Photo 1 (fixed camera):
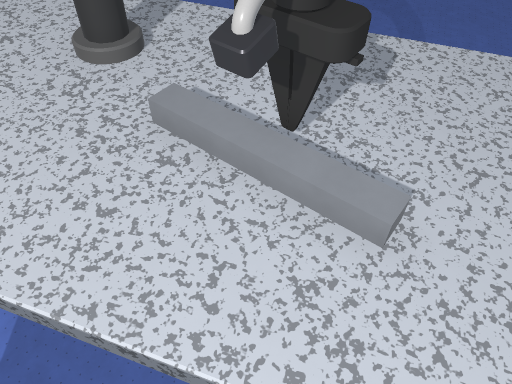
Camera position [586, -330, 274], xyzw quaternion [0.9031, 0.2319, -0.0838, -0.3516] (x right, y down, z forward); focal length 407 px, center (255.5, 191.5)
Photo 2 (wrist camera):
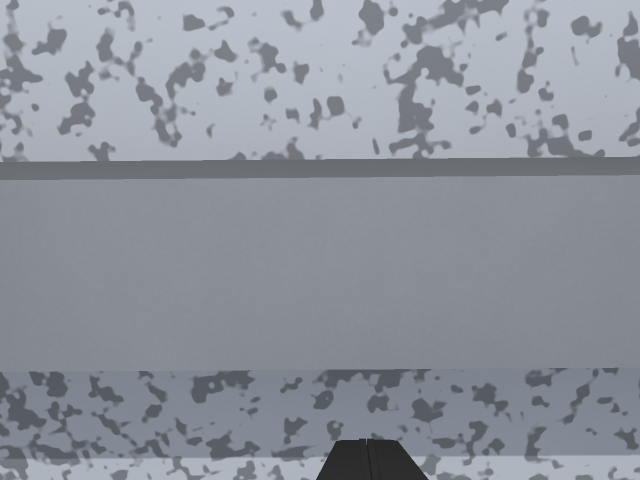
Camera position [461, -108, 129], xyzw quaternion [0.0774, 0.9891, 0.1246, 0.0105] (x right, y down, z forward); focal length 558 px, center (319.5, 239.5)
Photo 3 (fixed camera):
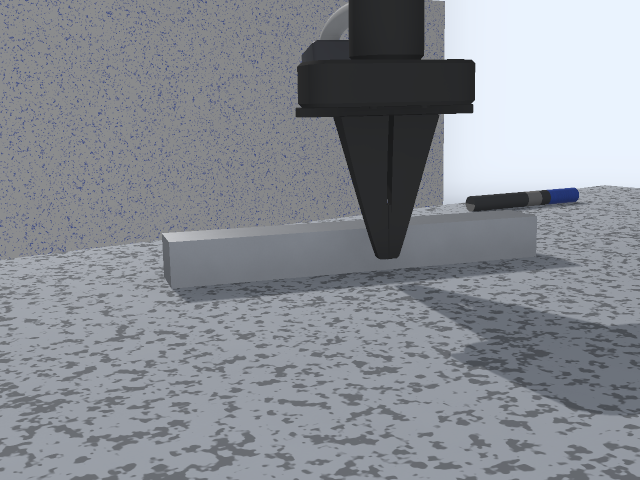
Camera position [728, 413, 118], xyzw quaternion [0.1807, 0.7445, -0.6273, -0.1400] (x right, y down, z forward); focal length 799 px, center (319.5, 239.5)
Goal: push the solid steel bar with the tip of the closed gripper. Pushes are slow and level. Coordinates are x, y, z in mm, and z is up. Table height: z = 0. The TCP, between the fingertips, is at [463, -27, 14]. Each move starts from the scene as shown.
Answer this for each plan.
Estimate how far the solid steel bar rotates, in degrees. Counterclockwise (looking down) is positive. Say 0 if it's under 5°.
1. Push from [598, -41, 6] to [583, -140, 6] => -22
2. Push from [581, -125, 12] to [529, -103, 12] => 0
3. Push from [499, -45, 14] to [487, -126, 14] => -29
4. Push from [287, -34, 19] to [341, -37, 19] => 0
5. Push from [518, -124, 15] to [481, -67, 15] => 13
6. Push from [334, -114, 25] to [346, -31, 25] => -16
